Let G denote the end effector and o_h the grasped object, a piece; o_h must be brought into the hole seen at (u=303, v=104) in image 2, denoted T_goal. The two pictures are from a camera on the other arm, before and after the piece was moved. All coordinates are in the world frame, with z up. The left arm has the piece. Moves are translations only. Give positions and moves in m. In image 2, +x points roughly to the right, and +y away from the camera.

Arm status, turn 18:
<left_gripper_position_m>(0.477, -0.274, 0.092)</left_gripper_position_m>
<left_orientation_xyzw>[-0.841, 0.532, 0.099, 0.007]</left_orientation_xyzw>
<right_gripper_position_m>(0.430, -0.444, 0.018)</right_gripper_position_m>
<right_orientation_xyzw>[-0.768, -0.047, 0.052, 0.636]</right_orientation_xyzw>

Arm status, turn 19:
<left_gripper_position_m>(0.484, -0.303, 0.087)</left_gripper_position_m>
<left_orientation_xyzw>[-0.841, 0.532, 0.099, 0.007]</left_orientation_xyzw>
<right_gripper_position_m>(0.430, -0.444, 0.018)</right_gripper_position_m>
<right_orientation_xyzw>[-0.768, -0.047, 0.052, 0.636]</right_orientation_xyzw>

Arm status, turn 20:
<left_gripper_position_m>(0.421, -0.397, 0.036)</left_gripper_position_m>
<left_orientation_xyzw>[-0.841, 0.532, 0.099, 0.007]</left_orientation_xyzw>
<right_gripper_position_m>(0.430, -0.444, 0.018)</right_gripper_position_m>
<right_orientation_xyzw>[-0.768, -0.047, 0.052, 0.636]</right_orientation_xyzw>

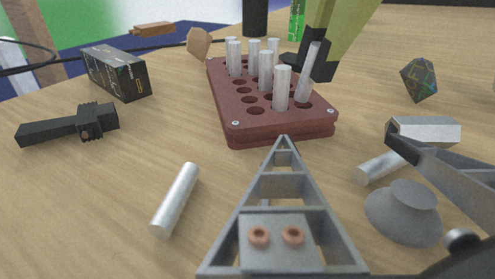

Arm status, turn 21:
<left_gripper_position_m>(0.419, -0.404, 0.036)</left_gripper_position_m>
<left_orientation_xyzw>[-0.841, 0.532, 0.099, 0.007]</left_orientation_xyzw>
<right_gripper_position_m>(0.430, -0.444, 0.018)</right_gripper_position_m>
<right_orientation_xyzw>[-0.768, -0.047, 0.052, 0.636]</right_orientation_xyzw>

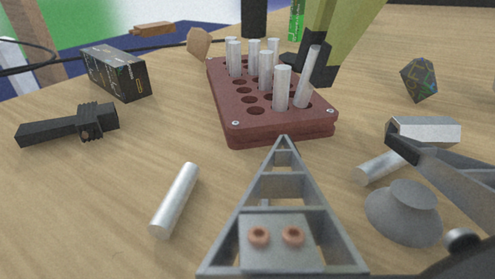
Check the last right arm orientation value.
[-0.768, -0.047, 0.052, 0.636]
